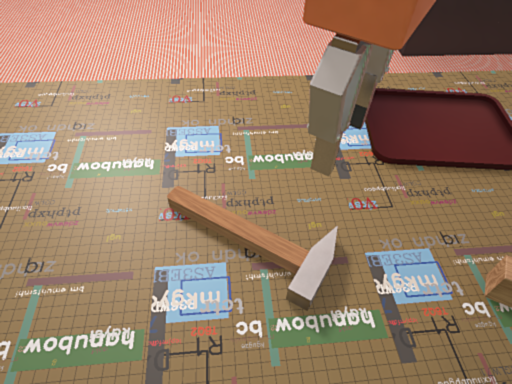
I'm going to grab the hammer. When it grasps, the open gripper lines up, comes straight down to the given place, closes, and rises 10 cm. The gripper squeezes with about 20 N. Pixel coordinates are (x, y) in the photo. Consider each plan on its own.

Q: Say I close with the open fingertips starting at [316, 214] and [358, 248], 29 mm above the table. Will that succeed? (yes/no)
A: no

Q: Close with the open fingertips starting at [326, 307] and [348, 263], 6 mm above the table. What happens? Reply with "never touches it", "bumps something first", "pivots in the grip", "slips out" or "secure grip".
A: never touches it

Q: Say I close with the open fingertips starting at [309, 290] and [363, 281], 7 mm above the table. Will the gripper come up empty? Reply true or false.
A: true

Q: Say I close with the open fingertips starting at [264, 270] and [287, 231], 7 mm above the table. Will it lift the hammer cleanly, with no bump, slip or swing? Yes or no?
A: Yes

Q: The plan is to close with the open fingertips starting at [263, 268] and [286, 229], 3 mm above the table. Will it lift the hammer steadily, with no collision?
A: Yes.

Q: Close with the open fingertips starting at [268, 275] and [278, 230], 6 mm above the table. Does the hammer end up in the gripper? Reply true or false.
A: true

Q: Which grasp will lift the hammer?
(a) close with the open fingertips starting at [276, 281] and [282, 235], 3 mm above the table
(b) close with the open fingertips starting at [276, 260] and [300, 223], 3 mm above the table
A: (a)

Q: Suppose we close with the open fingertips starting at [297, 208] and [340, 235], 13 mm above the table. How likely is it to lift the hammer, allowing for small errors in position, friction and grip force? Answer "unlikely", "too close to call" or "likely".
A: too close to call
